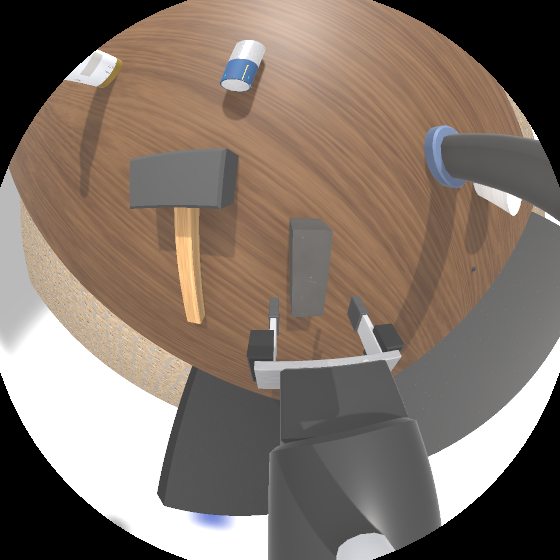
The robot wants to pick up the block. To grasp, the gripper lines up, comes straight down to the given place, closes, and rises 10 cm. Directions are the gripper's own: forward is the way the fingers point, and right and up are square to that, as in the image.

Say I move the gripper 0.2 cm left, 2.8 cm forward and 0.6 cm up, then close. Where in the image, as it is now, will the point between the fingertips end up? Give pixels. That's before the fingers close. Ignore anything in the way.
(309, 283)

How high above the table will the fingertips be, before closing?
5.9 cm

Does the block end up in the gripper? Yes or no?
No

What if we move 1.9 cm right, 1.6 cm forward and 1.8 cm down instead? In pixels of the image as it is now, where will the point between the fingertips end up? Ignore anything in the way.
(329, 310)

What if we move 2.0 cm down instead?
(312, 324)

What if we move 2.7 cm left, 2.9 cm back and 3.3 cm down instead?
(283, 359)

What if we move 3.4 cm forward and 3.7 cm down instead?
(306, 314)
